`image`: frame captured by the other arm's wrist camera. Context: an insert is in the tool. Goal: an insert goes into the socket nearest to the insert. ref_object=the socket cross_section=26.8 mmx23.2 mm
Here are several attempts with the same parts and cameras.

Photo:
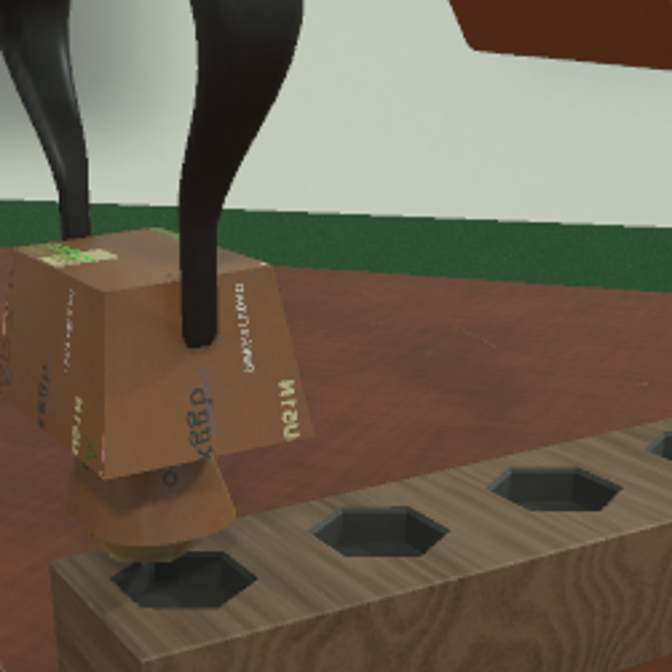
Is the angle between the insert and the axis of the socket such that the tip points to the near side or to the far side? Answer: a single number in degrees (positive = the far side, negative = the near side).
0
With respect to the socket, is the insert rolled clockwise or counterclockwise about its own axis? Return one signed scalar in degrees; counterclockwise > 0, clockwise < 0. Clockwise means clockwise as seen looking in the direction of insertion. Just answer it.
0
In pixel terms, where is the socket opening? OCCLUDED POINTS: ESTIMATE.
[183, 578]
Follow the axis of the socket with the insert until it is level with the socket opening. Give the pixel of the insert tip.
[149, 566]

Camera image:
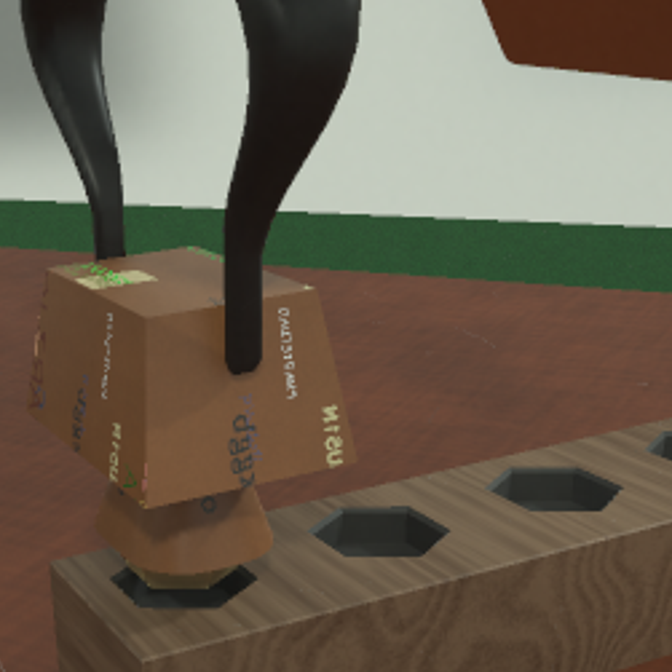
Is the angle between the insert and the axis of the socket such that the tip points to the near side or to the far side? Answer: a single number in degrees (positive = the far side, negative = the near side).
0
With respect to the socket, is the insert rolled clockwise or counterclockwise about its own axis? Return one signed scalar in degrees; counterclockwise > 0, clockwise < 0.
0
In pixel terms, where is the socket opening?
[183, 578]
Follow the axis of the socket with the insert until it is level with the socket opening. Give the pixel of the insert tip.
[183, 578]

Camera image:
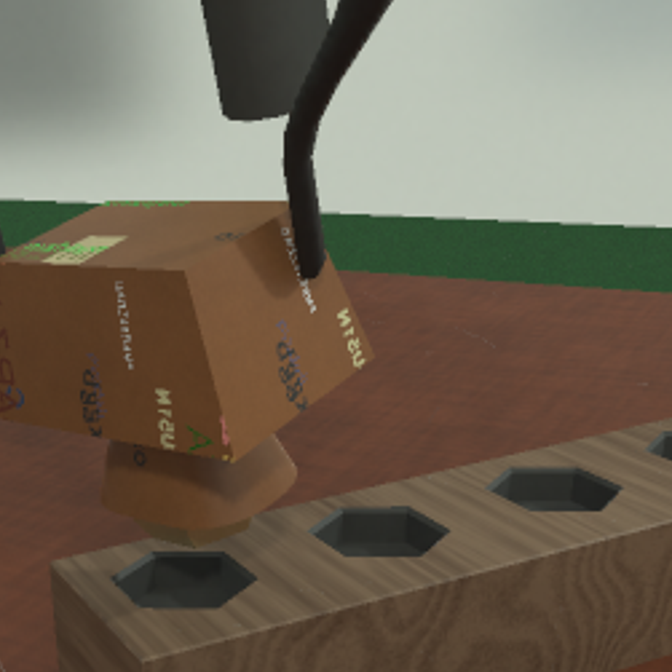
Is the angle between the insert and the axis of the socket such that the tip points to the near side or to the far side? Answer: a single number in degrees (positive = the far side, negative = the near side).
5
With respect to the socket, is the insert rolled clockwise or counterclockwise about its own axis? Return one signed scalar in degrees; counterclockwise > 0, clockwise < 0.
23
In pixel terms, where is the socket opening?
[183, 578]
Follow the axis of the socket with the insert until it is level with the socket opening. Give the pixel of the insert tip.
[205, 578]

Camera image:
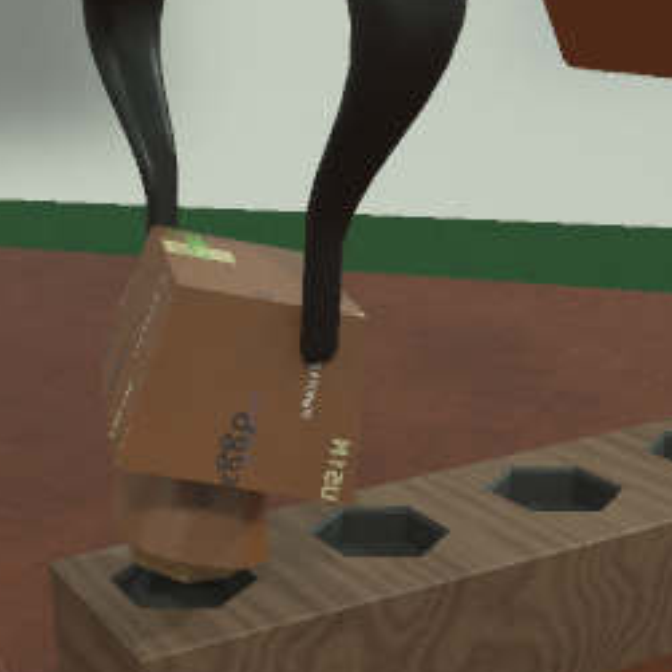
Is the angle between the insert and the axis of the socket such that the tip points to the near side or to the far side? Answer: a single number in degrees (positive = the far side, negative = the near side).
0
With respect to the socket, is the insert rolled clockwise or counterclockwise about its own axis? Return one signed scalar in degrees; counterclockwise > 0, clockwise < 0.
-20
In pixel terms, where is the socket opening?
[183, 578]
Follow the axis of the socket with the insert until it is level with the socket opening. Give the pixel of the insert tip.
[180, 584]
